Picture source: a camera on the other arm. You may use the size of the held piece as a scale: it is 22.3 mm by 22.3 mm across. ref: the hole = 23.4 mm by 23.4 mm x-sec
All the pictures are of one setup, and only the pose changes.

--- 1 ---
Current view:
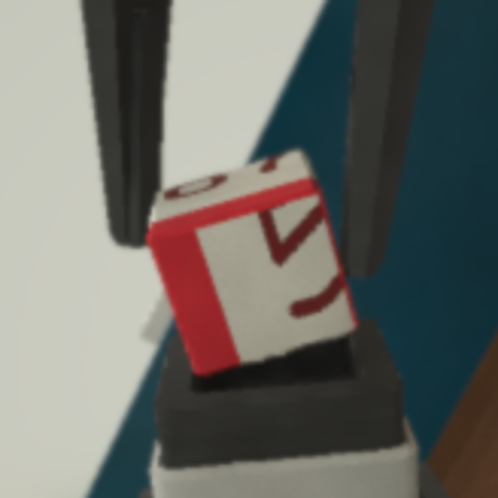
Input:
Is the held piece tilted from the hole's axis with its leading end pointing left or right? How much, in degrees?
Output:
12° right
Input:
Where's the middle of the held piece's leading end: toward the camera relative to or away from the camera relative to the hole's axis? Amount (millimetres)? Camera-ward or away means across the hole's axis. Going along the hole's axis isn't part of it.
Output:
0.2 mm toward
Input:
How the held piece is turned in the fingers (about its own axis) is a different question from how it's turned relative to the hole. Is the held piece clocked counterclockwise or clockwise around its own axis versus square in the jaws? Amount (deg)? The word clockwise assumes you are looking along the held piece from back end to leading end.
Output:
27° counterclockwise
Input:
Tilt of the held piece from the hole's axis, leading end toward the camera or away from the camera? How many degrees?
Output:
6° away
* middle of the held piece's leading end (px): (273, 324)
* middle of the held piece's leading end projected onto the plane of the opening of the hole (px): (276, 358)

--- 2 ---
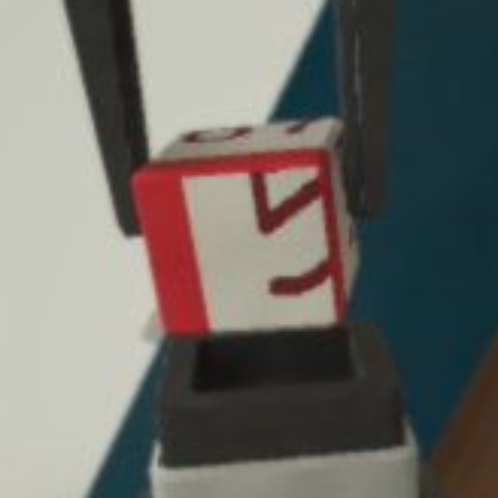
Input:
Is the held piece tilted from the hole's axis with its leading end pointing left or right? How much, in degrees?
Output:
4° right
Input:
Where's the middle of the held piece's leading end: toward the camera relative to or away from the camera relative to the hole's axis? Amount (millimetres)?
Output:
8.6 mm toward
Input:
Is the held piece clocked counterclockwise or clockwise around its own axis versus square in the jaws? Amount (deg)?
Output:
12° clockwise
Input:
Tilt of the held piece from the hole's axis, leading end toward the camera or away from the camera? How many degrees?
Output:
6° away
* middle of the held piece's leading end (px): (267, 297)
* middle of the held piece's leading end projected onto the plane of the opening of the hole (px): (274, 378)

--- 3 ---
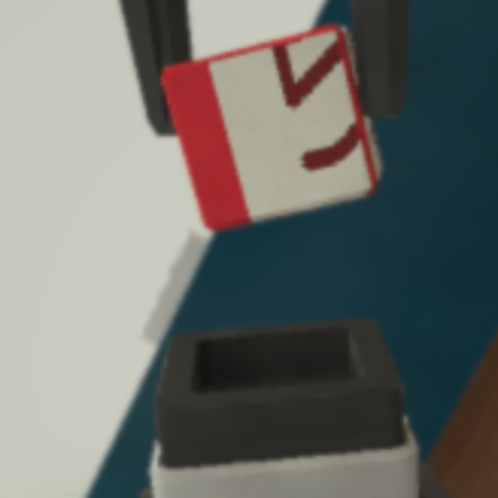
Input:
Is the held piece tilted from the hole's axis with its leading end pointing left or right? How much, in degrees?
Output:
10° right
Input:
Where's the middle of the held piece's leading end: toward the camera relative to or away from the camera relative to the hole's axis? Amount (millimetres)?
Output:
1.3 mm toward
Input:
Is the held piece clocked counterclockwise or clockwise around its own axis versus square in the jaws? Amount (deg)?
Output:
13° counterclockwise
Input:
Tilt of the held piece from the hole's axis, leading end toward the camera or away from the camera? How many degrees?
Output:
3° toward
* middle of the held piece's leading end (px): (299, 201)
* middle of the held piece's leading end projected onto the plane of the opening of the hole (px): (311, 357)

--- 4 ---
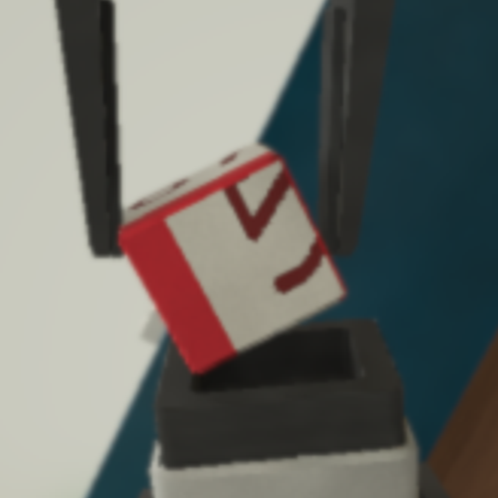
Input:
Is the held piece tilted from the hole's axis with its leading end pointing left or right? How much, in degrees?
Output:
22° right
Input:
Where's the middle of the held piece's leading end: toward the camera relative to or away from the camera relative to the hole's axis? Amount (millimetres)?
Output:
2.8 mm toward
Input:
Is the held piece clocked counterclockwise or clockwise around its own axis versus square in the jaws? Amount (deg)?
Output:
1° clockwise
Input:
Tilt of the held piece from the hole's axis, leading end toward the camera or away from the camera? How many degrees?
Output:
1° away
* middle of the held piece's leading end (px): (262, 316)
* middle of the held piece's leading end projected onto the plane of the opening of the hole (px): (266, 364)

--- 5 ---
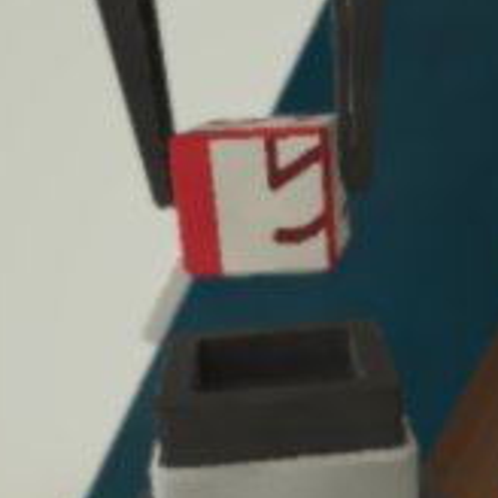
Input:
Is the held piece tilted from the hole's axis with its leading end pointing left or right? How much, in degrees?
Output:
0°
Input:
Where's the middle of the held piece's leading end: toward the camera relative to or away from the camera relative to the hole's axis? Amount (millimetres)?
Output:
17.7 mm away
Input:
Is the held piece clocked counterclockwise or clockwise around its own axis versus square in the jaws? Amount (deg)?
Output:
13° clockwise
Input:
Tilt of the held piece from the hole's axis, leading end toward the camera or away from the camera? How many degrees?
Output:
0°
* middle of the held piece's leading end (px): (270, 257)
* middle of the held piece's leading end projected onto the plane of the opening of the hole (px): (276, 321)

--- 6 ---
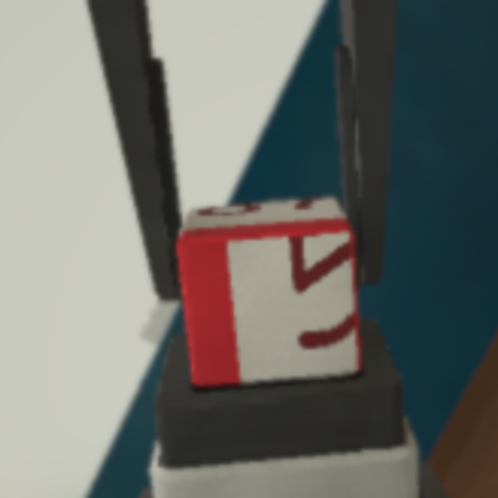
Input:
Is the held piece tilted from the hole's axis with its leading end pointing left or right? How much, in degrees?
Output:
0°
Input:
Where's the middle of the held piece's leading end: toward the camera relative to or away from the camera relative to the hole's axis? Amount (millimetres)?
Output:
0.0 mm
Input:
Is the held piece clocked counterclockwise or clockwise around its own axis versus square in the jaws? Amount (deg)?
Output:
0°
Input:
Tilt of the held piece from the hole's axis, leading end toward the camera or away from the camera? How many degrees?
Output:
0°
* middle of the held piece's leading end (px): (275, 356)
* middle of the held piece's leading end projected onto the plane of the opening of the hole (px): (276, 357)

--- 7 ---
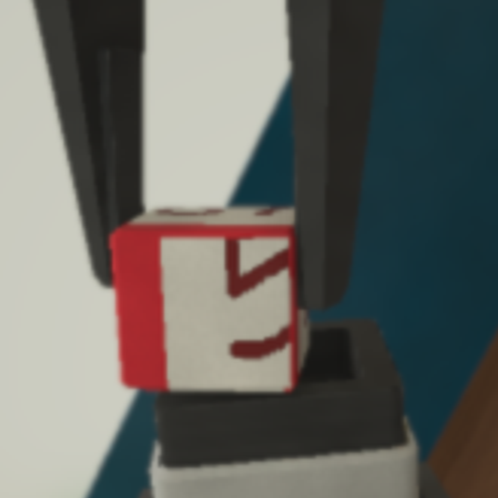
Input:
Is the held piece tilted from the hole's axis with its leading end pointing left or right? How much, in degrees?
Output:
4° left
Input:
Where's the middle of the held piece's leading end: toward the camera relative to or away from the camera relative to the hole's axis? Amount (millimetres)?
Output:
5.4 mm toward
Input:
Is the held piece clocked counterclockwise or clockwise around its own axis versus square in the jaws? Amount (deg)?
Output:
21° counterclockwise
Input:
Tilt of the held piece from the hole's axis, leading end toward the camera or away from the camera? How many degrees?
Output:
2° toward
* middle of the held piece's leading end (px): (221, 366)
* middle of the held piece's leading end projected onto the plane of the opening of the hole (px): (222, 375)

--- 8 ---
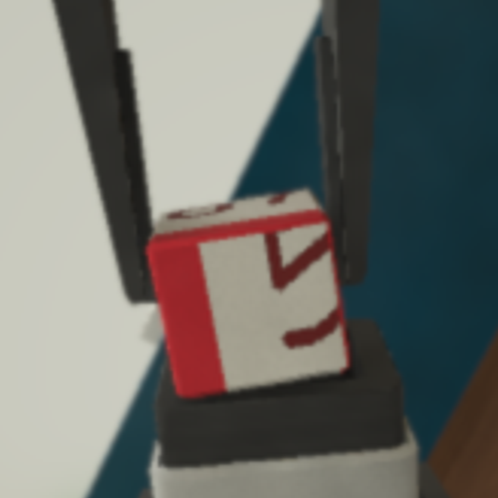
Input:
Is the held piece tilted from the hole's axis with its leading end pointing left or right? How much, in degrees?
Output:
4° right
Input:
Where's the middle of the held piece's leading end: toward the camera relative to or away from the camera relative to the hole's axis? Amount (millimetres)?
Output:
5.0 mm toward
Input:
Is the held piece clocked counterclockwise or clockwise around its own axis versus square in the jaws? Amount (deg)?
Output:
0°
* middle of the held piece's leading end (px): (261, 359)
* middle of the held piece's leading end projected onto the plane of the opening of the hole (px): (262, 370)
